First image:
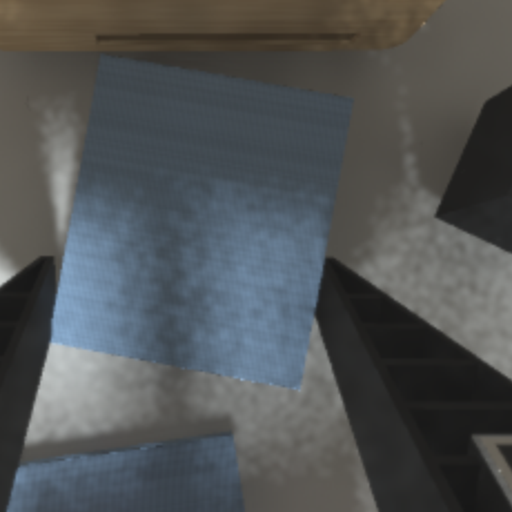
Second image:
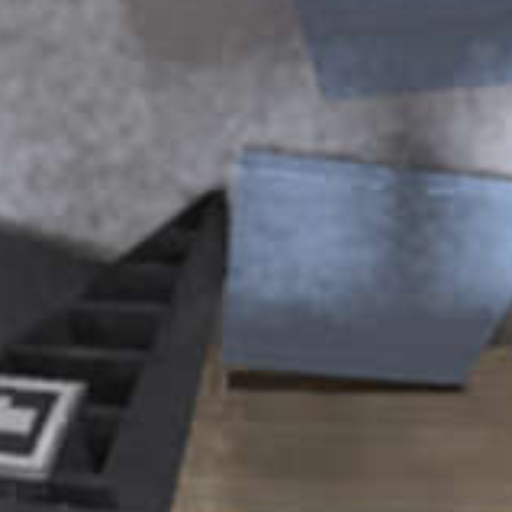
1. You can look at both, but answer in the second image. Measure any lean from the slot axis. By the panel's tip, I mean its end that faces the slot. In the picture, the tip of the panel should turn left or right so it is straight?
right
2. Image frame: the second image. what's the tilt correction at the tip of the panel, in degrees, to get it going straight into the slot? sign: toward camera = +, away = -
-7°
